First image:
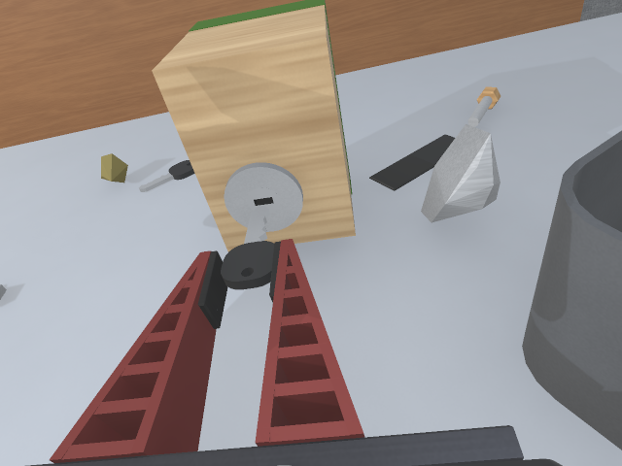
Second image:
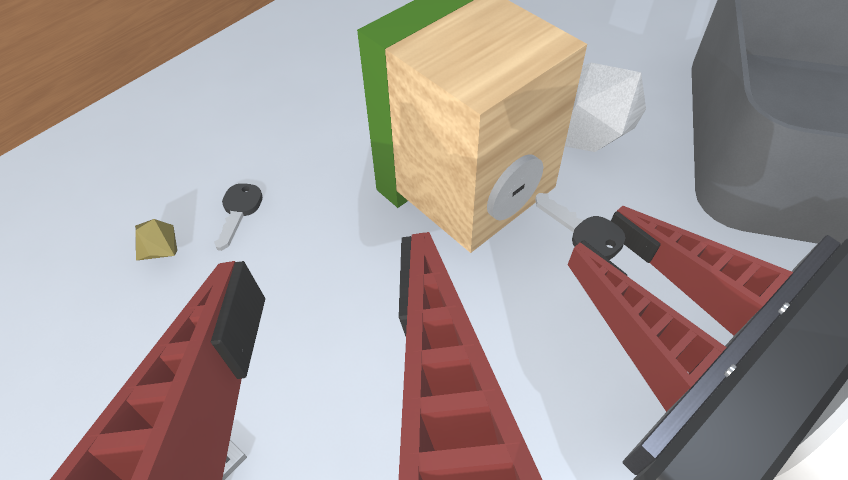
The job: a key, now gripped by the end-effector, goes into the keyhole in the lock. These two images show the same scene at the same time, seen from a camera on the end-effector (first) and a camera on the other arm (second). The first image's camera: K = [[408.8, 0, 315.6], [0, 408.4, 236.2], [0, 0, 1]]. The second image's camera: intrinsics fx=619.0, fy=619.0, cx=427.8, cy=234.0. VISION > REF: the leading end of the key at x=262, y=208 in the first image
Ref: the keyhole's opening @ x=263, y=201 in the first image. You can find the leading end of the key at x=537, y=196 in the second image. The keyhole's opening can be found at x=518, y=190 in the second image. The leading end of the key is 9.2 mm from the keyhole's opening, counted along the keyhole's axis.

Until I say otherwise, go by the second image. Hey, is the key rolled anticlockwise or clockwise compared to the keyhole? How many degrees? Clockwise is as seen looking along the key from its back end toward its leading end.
1° anticlockwise

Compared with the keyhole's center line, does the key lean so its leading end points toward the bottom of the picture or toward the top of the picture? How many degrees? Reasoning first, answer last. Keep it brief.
Leading end at x=537, y=196
30 mm back along its center line: x=594, y=236
If it were straight, that would be at x=594, y=237
The difference has a component of 1.7 px toward the top of the picture
At about 2.54 px/mm, that's 1.7 / 2.54 = 0.7 mm
Its back end leans asin(0.7 / 30) = 1° that way, so its leading end points toward the bottom of the picture
=> 1° down

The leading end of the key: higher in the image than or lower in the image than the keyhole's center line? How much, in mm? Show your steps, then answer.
Leading end at x=537, y=196, keyhole at x=518, y=190
Gap along the axis ≈ 9.2 mm
Pushed straight in, it lands at x=521, y=184
Its miss has a component of 6.3 px toward the top of the picture
Scale that way ≈ 2.36 px/mm
Offset = 6.3 / 2.36 = 2.7 mm
=> 2.7 mm higher

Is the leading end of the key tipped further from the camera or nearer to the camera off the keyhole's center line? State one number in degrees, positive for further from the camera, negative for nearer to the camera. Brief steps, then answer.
Leading end at x=537, y=196
30 mm back along its center line: x=594, y=236
If it were straight, that would be at x=594, y=237
The difference has a component of 0.5 px nearer to the camera
At about 0.68 px/mm, that's 0.5 / 0.68 = 0.7 mm
Its back end leans asin(0.7 / 30) = 1° that way, so its leading end points further from the camera
=> 1

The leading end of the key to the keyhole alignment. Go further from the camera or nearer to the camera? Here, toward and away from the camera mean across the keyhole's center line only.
Further

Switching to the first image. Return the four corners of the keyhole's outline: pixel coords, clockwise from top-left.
x=253, y=199, x=272, y=196, x=273, y=203, x=255, y=205

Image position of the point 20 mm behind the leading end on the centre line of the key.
x=256, y=241

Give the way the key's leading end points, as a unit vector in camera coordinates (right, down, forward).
[0.01, -0.61, 0.79]

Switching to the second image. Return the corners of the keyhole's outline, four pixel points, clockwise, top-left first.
x=512, y=192, x=524, y=183, x=524, y=188, x=512, y=197

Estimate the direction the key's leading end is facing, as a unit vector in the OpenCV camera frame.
[-0.68, -0.56, 0.48]

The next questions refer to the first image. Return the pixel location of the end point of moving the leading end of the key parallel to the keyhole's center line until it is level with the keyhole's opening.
x=264, y=195

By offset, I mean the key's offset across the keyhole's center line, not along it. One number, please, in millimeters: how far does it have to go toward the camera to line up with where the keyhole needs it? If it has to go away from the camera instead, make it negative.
-3.1 mm

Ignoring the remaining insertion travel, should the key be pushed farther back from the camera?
Yes.
